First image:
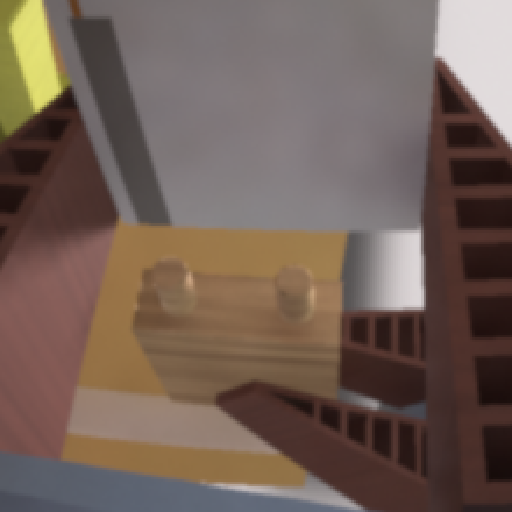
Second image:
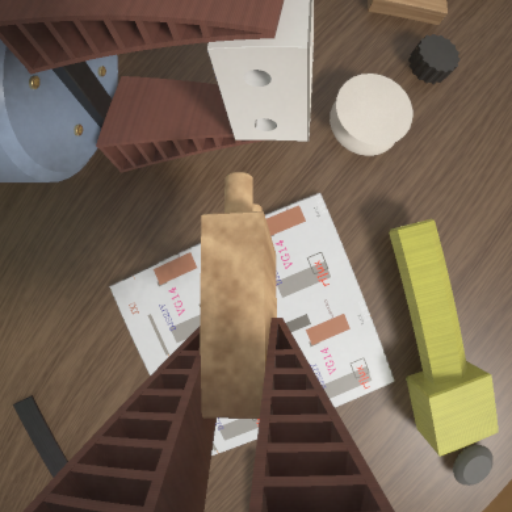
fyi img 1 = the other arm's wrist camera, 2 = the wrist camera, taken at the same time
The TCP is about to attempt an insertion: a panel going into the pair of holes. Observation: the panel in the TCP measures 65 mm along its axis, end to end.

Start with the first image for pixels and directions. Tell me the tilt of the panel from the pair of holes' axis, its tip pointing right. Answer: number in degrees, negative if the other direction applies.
1
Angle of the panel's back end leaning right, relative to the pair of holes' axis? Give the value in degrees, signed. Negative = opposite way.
-1
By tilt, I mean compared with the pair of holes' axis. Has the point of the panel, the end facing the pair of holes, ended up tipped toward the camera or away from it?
Toward the camera
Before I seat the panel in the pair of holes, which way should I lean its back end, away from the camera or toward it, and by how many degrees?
Toward the camera, by 5 degrees.
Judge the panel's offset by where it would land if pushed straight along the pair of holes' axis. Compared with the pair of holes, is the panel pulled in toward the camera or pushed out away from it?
Pulled in
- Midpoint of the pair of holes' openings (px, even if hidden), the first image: (264, 175)
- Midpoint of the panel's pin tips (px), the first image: (230, 276)
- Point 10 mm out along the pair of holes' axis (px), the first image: (270, 209)
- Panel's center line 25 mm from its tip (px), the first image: (242, 326)
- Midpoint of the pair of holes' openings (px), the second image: (261, 103)
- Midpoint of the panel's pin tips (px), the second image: (245, 192)
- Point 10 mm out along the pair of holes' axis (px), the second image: (258, 129)
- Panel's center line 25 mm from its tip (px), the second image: (245, 270)
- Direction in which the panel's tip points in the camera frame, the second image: [-0.02, -1.00, 0.08]
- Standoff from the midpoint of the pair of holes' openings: 28 mm
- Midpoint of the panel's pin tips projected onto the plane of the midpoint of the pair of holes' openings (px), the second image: (253, 119)
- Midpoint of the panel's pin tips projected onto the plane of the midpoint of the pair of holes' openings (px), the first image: (208, 189)
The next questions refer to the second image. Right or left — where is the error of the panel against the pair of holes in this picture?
Left
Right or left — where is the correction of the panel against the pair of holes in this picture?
Right
